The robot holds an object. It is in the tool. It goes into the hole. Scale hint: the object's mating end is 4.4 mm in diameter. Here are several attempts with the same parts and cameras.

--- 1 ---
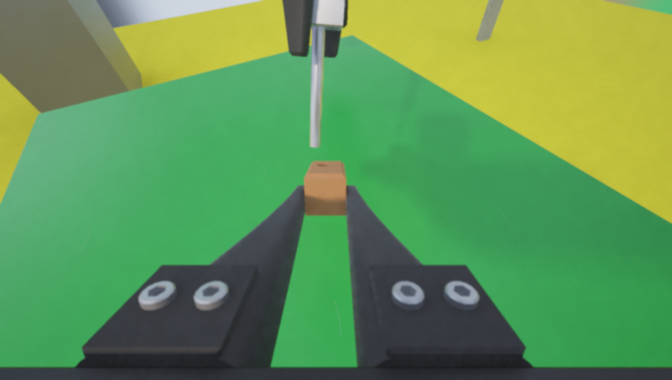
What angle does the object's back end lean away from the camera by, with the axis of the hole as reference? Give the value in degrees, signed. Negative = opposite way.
-10.9
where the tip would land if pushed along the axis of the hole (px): (315, 165)

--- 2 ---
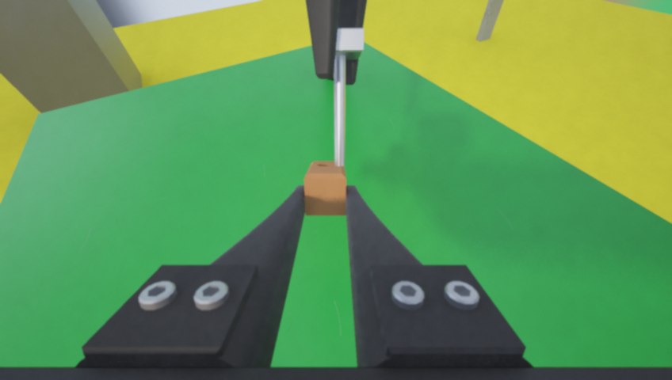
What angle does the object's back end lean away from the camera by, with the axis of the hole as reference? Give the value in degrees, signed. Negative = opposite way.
-0.5
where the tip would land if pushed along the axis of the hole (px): (339, 165)

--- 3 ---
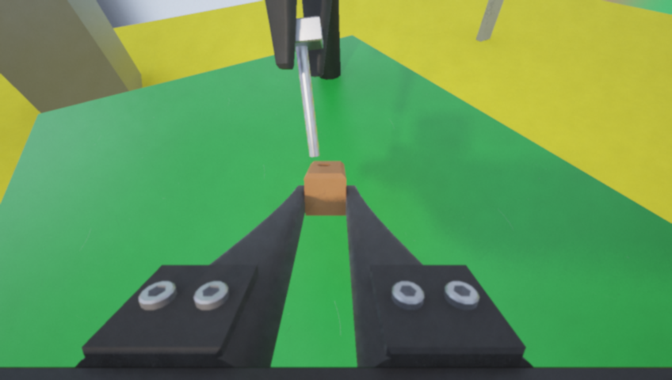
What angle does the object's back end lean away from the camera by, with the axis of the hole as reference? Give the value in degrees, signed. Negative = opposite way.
-1.1
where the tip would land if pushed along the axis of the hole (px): (314, 164)

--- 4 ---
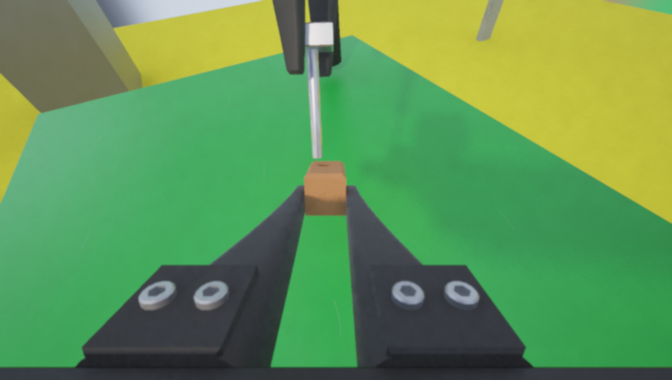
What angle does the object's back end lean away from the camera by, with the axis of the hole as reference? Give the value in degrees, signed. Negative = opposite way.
-3.7
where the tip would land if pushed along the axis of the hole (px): (317, 163)

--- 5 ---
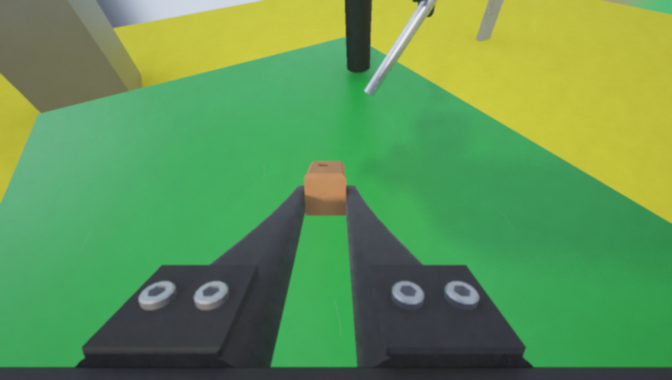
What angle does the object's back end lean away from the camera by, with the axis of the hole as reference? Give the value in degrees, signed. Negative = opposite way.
-14.5
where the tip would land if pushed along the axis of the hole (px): (366, 164)

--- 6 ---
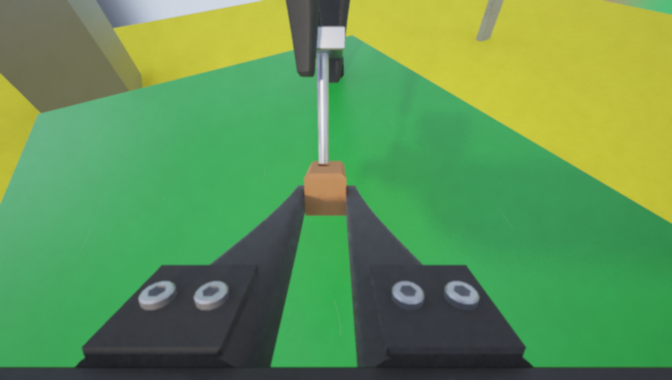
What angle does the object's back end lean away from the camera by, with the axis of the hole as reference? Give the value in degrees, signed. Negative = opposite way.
0.0
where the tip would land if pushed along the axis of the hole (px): (323, 165)
